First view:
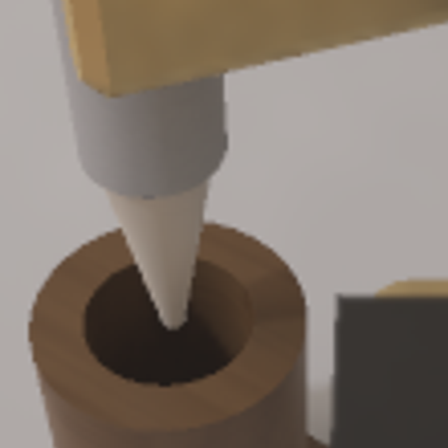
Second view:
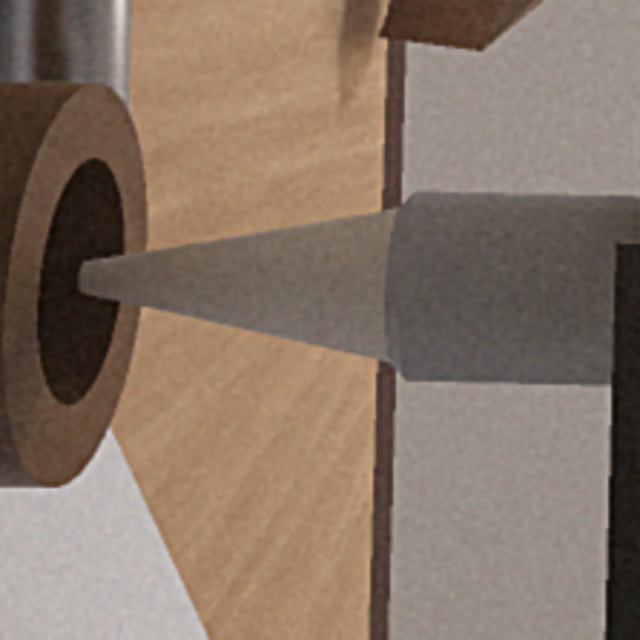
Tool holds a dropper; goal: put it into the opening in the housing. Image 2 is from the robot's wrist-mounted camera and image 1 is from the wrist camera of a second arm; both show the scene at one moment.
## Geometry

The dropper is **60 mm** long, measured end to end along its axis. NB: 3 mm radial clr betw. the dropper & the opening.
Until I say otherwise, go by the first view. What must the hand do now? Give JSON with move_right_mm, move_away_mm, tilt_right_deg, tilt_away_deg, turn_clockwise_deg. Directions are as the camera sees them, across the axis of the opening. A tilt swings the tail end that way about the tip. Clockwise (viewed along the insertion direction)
{"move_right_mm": -0.4, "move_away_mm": 0.4, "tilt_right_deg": 0, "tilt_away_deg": 0, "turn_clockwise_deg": 0}
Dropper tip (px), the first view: (173, 320)
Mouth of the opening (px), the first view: (168, 318)
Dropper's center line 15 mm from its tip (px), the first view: (160, 205)
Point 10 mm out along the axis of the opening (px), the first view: (160, 244)
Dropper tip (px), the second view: (84, 277)
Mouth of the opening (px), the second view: (84, 279)
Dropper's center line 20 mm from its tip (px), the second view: (385, 284)
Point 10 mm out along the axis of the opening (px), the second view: (234, 282)
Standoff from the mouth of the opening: 0 mm
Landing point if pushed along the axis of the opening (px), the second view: (81, 277)
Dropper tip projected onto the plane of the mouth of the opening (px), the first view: (173, 321)
